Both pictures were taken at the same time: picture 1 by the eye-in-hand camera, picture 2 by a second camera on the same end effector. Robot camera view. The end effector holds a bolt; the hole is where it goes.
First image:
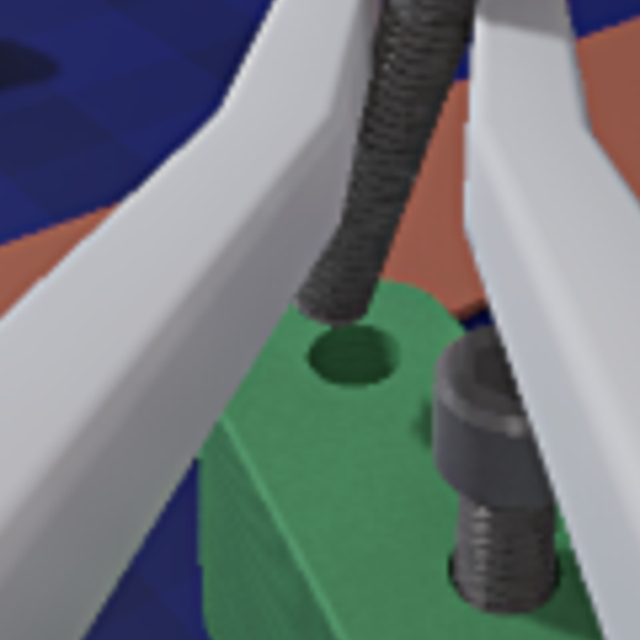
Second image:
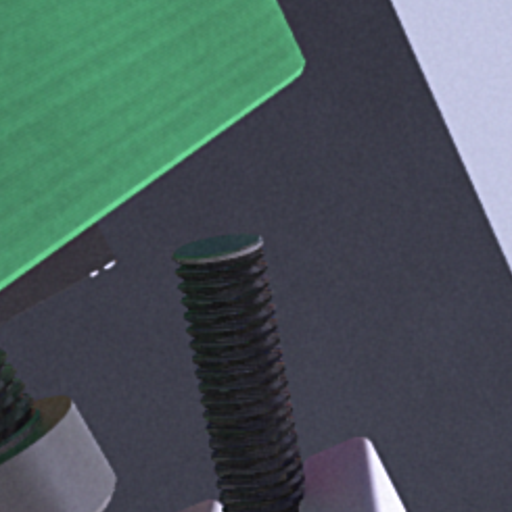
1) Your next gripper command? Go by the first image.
Swing the bolt's tail end 16 degrees left and 5 degrees away from the camera, pivoting on its leading end. Shift the bolt 2.6 mm right and 4.2 mm away from the camera. Then slide it straight in.
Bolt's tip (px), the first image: (327, 297)
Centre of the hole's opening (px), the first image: (355, 354)
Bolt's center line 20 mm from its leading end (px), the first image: (391, 121)
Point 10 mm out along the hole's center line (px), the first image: (356, 265)
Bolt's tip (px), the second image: (216, 244)
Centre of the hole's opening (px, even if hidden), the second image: (148, 142)
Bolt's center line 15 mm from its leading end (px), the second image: (247, 410)
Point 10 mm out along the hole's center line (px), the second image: (201, 245)
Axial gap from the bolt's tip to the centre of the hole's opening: 9.6 mm
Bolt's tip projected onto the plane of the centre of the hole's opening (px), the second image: (163, 142)
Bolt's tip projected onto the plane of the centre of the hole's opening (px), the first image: (326, 384)
